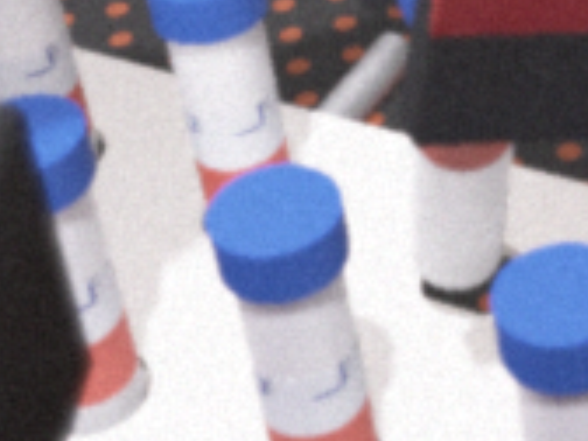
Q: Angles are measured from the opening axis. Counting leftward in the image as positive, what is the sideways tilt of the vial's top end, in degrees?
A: -5°
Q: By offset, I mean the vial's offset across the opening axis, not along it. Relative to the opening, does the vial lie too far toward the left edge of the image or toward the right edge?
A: It lies too far toward the left edge.
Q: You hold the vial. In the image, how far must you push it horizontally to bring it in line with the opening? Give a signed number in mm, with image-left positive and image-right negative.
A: -1.6 mm
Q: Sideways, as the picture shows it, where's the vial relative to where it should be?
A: Too far left
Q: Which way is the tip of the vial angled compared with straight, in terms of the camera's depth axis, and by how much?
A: Away from the camera, 25°
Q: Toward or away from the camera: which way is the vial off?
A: Away from the camera
